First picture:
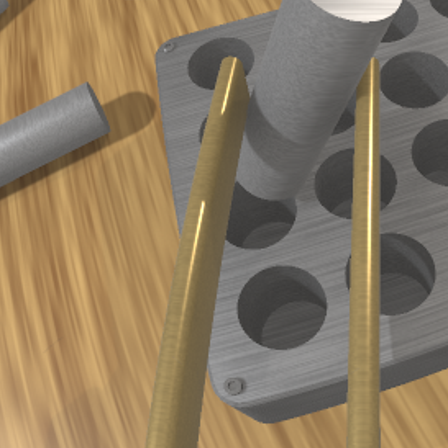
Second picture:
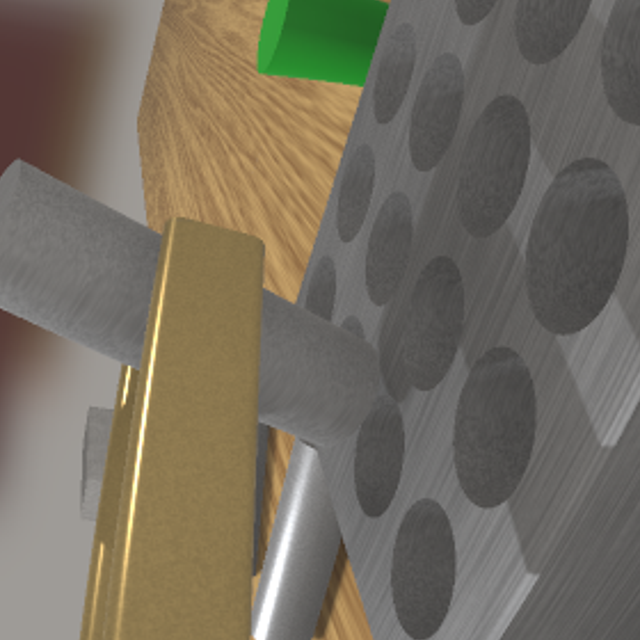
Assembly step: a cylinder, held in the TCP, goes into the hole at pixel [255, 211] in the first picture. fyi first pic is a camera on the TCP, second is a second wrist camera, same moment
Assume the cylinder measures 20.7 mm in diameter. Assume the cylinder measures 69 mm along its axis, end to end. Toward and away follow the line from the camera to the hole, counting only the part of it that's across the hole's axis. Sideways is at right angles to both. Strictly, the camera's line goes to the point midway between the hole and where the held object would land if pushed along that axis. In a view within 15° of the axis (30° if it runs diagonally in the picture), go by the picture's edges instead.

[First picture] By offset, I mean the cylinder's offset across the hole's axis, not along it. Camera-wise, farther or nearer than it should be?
Farther

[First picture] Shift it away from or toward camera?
Toward
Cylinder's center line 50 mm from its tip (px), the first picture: [320, 44]
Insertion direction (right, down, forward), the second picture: [0.94, 0.18, 0.28]
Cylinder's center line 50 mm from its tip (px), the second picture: [94, 276]

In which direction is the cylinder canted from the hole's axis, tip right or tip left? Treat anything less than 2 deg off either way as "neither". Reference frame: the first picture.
Left

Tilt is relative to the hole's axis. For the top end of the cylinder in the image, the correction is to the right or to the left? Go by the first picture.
left

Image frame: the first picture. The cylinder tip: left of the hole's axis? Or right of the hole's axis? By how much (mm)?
Right, 8 mm

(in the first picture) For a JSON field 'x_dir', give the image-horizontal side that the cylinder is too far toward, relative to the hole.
right
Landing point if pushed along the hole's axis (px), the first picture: [275, 180]
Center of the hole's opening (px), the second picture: [377, 455]
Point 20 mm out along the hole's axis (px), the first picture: [238, 174]
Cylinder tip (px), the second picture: [339, 391]
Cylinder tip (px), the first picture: [270, 165]
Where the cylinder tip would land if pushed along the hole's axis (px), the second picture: [380, 397]
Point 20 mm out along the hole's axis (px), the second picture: [270, 444]
